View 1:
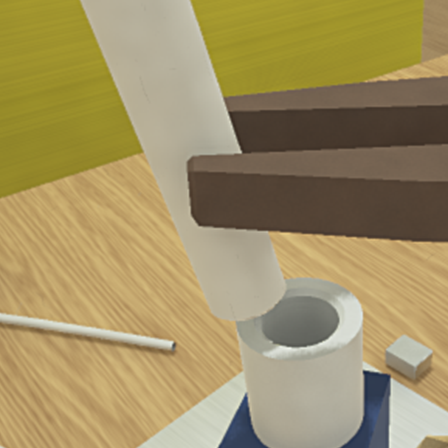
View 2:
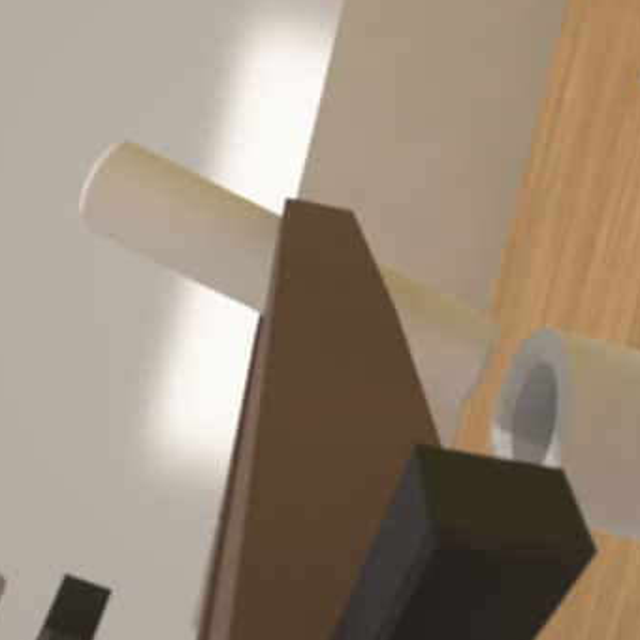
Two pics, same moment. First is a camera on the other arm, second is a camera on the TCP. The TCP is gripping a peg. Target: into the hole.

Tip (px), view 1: [250, 301]
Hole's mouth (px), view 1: [299, 316]
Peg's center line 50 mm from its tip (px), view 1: [194, 154]
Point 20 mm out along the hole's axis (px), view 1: [295, 267]
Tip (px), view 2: [477, 366]
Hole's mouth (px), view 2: [526, 417]
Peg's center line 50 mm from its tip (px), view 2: [294, 276]
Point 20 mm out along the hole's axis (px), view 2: [440, 396]
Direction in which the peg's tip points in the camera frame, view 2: [0.90, 0.44, -0.04]
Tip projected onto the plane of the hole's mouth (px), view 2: [513, 375]
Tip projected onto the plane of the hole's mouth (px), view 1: [253, 323]

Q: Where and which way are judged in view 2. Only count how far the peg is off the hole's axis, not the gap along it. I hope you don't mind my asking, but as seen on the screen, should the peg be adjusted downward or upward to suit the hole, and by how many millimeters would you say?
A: Downward, 8.8 mm

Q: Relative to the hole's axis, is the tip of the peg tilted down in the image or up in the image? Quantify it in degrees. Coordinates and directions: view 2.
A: Down, 13.0 degrees

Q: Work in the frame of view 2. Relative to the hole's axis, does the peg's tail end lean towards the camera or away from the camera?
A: Away

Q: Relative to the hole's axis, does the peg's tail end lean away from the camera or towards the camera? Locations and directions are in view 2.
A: Away

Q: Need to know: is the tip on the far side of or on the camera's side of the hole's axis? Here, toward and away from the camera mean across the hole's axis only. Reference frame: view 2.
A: Far side
